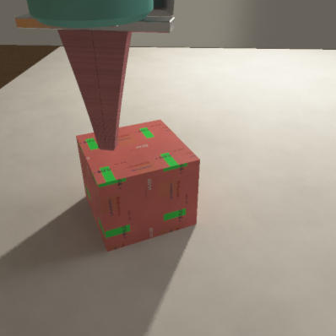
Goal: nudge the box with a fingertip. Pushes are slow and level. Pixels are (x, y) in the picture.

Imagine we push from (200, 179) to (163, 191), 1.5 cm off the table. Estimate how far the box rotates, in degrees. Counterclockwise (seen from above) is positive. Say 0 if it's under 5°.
0
